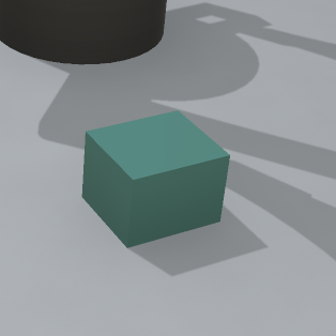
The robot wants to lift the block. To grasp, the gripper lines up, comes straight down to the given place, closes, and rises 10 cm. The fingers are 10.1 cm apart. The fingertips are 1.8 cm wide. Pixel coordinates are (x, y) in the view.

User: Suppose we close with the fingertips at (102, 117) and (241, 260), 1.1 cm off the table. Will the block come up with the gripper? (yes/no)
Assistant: yes
